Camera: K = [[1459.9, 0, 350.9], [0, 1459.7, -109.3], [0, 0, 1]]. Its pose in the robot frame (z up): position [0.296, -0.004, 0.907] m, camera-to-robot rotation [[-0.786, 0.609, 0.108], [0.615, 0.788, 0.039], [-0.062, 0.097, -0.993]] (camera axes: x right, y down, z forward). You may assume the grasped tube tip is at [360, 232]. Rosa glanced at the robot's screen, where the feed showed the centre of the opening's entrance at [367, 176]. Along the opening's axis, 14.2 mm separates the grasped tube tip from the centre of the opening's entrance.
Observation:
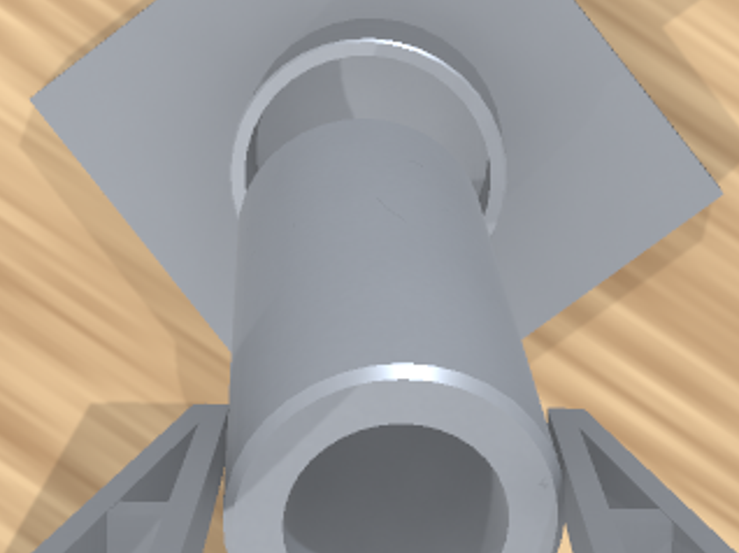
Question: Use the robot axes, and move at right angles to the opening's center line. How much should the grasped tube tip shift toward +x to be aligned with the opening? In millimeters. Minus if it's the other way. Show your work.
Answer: Move to the right ≈ -0.4 mm, along [-0.68, 0.74, 0.00]
Move further from the camera ≈ -3.3 mm, along [0.74, 0.68, 0.00]
x: -0.4 × -0.68 + -3.3 × 0.74 = -2.2 mm
So: -2.2
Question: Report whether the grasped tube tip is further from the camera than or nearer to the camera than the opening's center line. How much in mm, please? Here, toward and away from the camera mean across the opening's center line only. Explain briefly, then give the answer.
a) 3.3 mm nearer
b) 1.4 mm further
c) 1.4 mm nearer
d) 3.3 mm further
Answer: Tip at [360, 232], opening at [367, 176]
Gap along the axis ≈ 14.2 mm
Pushed straight in, it lands at [366, 199]
Its miss has a component of 22.7 px further from the camera
Scale that way ≈ 6.94 px/mm
Offset = 22.7 / 6.94 = 3.3 mm
So: d
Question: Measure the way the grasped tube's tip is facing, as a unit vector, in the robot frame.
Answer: [0.00, -0.18, -0.98]
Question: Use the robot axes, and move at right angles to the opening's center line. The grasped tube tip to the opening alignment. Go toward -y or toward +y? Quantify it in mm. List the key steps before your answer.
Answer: Move to the right ≈ -0.4 mm, along [-0.68, 0.74, 0.00]
Move further from the camera ≈ -3.3 mm, along [0.74, 0.68, 0.00]
y: -0.4 × 0.74 + -3.3 × 0.68 = -2.5 mm
So: 2.5 mm -y
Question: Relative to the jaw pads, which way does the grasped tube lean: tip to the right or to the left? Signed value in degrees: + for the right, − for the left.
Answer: -4
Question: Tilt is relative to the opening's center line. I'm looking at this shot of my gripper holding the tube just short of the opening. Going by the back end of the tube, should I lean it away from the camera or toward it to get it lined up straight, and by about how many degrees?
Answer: Toward the camera, 7°
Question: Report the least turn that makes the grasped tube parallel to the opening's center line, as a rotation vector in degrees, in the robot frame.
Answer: [11, 0, 0]
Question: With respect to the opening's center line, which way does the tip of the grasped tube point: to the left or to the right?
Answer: left
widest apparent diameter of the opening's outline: 246 px
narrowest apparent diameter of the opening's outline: 238 px
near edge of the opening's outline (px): [387, 57]
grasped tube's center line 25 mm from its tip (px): [372, 334]
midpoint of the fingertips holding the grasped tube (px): [388, 427]
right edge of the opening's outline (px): [488, 198]
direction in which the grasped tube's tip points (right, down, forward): [-0.05, -0.24, 0.97]
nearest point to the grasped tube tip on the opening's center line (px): [361, 208]
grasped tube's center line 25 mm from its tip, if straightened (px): [348, 305]
